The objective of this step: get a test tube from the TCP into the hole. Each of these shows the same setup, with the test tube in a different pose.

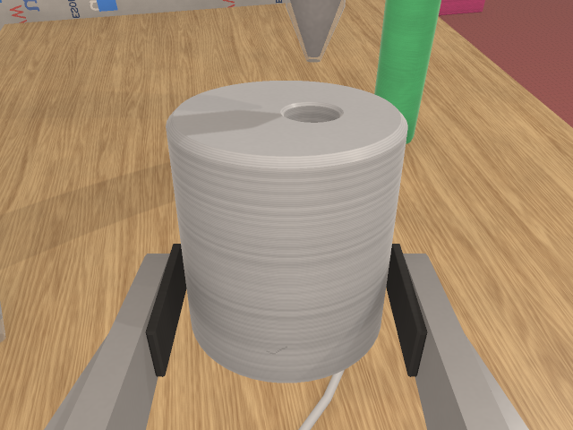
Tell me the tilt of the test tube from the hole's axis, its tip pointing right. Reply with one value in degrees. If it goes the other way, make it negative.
0.0
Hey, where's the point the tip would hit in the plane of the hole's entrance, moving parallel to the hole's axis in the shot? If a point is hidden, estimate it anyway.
(311, 111)
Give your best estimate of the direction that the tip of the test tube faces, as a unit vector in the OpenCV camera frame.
[0.00, 0.86, 0.51]

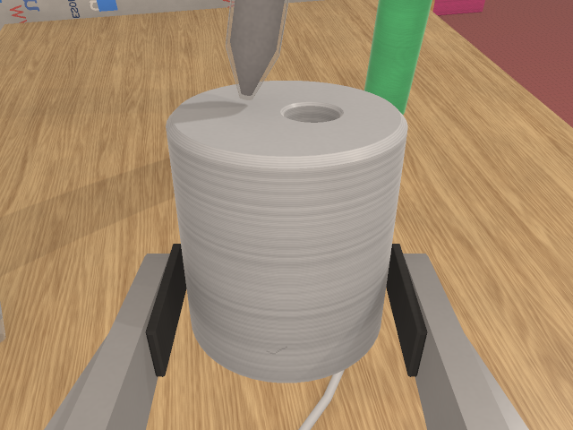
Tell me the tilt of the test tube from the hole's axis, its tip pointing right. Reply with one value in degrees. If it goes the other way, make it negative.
-10.1
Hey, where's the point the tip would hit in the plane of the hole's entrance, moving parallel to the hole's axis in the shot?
(246, 105)
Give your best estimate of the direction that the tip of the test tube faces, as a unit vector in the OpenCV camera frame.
[-0.18, 0.85, 0.50]
